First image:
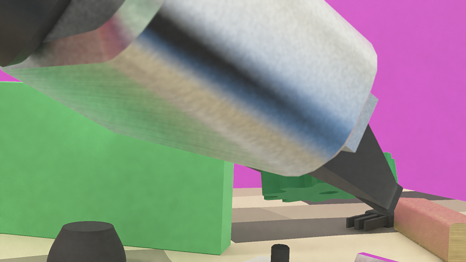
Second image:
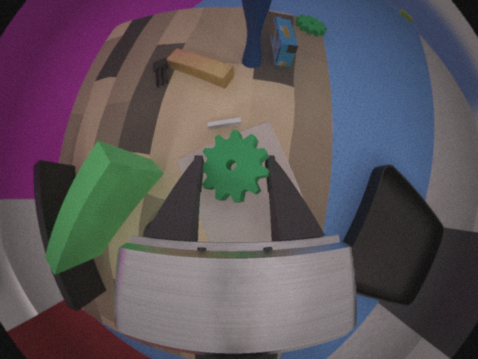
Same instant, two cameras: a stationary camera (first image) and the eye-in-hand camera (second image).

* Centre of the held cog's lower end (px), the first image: (329, 192)
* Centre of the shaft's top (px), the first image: (280, 245)
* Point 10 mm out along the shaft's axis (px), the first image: (281, 220)
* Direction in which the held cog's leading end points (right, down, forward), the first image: [0.06, 0.96, -0.27]
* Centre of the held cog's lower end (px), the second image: (235, 167)
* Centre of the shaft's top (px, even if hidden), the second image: (224, 186)
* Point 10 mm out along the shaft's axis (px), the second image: (222, 186)
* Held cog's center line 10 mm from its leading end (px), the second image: (231, 165)
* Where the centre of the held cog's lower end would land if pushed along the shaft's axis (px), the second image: (236, 170)
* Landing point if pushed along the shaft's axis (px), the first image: (326, 248)

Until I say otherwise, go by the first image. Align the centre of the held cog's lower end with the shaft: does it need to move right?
No

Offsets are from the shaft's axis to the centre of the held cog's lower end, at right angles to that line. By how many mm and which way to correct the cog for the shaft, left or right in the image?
18.0 mm left

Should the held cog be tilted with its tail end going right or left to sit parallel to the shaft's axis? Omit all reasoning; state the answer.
Right

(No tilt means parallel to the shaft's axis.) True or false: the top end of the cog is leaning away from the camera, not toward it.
True

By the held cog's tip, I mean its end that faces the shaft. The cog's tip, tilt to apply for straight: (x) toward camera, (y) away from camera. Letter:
y

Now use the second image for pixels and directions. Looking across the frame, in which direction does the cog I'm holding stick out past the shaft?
To the right.

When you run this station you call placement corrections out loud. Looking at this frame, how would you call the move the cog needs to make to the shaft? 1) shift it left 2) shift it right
1
